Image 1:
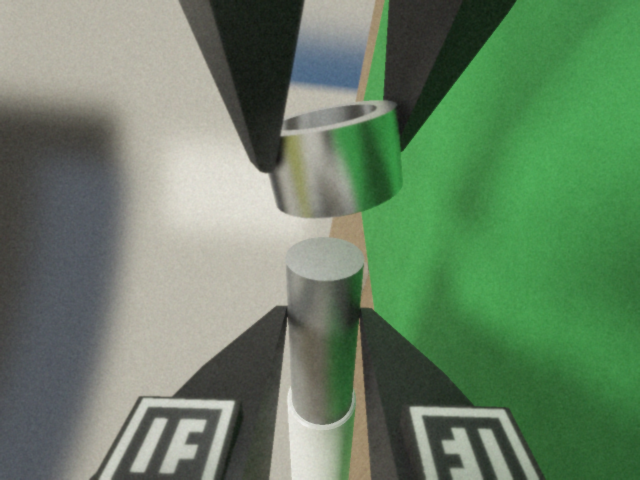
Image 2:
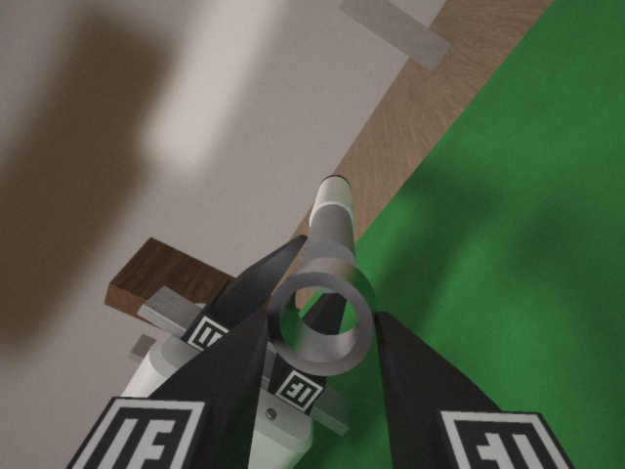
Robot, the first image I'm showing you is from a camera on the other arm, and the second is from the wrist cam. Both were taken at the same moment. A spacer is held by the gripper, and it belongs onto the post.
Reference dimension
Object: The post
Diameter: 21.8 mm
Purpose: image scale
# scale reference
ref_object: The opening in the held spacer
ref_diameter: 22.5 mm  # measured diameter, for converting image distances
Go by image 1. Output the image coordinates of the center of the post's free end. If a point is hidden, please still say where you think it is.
(324, 256)
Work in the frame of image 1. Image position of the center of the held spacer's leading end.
(337, 190)
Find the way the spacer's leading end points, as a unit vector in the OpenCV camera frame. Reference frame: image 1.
[0.18, 0.87, 0.45]
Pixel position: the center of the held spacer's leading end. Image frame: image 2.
(328, 302)
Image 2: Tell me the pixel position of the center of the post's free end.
(327, 267)
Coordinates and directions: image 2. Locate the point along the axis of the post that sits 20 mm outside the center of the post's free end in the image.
(325, 292)
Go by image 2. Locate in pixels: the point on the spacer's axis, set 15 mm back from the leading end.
(319, 321)
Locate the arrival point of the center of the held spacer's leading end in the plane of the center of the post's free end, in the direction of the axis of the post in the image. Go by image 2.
(330, 276)
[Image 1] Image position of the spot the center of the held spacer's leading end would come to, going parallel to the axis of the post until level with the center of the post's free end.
(335, 261)
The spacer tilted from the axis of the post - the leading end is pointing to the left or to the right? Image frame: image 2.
Right
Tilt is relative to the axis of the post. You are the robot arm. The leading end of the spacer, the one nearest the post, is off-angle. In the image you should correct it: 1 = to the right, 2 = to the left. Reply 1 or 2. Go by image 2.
2
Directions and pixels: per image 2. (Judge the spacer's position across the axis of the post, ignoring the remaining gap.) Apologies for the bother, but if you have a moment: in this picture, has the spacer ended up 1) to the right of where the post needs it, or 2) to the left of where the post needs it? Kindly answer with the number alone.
1
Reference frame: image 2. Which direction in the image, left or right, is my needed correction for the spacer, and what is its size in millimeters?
Left, 1.3 mm
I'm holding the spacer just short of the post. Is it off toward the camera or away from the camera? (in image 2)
It's off away from the camera.
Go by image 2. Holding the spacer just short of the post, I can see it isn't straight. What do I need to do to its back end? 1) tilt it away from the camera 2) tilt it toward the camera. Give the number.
1
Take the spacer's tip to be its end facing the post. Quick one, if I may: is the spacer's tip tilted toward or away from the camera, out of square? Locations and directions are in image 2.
Away
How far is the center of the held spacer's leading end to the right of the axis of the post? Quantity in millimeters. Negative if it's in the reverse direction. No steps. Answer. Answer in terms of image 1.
+2.9
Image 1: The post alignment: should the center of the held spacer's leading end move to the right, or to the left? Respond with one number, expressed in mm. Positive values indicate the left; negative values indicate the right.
+2.9
